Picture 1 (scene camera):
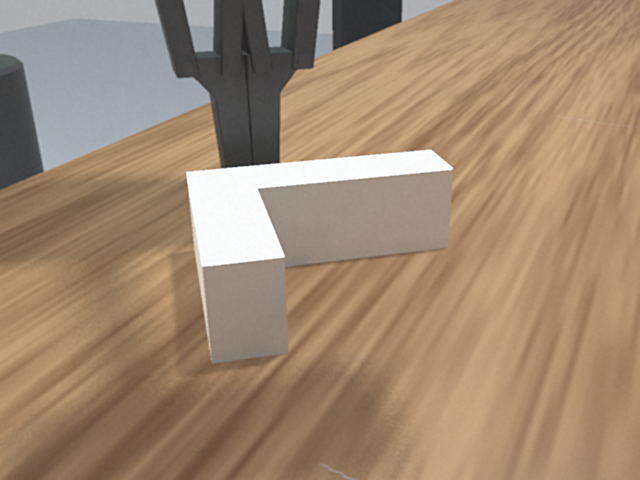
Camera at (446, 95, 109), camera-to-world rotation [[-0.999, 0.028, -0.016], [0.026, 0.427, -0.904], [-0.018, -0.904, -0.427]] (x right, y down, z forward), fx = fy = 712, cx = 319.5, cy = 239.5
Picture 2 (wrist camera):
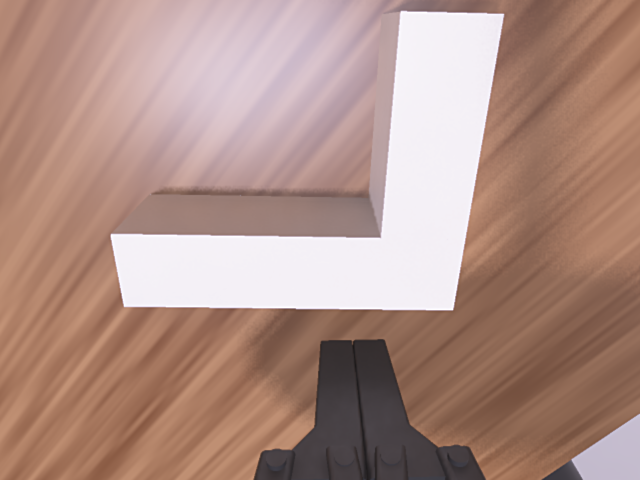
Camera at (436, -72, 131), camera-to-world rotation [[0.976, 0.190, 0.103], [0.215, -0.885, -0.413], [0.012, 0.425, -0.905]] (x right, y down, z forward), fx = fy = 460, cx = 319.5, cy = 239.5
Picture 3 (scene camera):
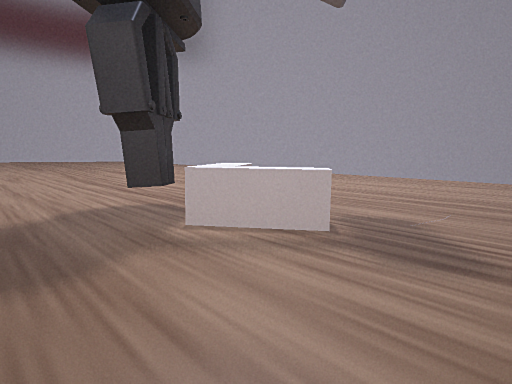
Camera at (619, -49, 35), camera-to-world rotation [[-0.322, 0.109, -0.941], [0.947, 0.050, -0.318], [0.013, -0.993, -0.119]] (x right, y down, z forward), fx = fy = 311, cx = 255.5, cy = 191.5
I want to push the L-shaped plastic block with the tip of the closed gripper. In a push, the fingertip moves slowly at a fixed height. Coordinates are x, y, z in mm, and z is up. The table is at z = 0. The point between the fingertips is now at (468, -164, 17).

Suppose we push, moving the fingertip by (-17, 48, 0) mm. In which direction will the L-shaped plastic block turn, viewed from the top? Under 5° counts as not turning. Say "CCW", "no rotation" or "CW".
no rotation

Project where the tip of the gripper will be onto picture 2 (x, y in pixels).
(333, 213)

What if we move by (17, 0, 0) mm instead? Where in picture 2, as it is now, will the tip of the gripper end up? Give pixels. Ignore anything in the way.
(404, 373)

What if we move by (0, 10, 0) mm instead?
(359, 340)
